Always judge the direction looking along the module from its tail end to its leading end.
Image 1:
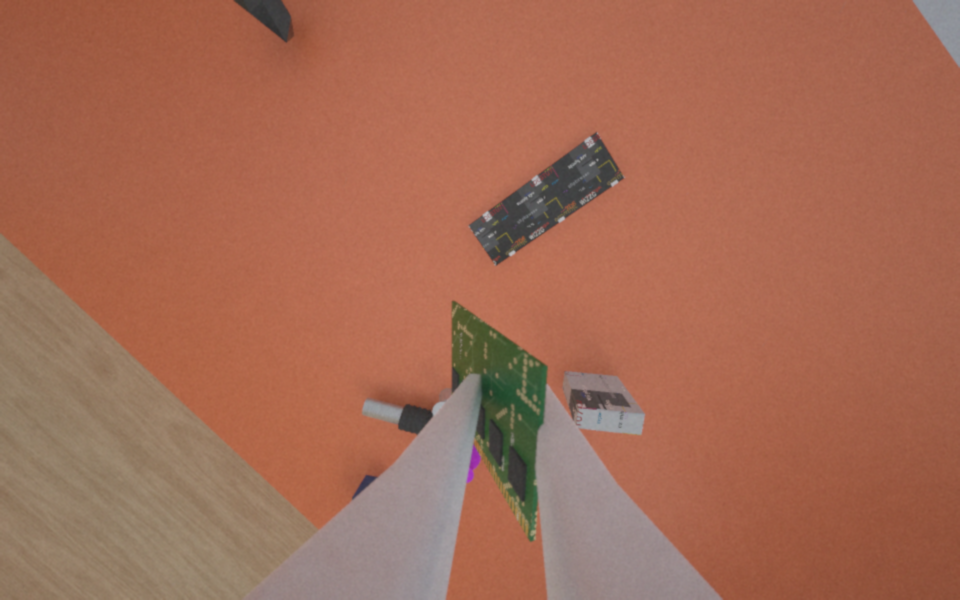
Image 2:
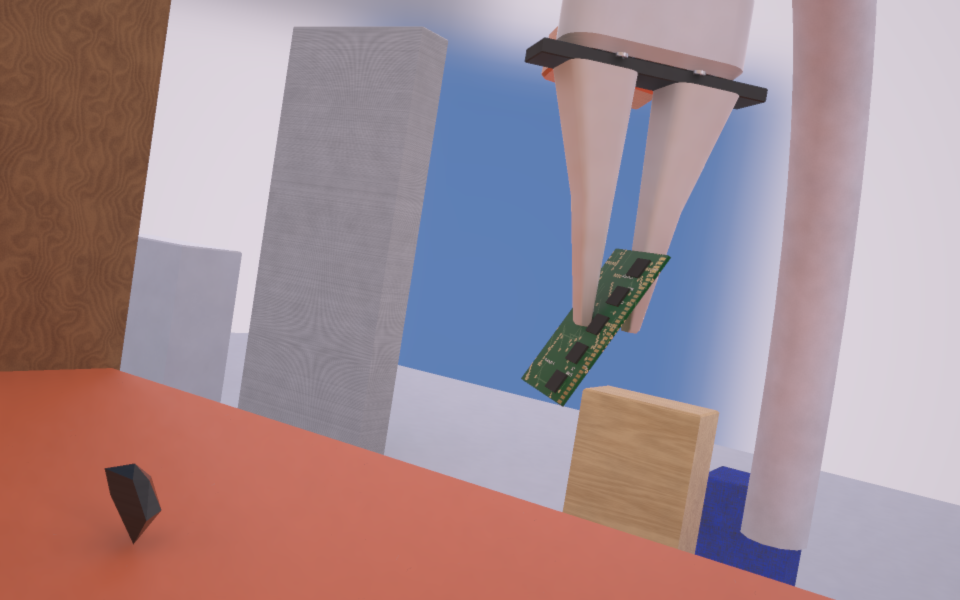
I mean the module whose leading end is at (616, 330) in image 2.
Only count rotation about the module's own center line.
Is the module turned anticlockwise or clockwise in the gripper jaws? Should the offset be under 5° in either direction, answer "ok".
anticlockwise
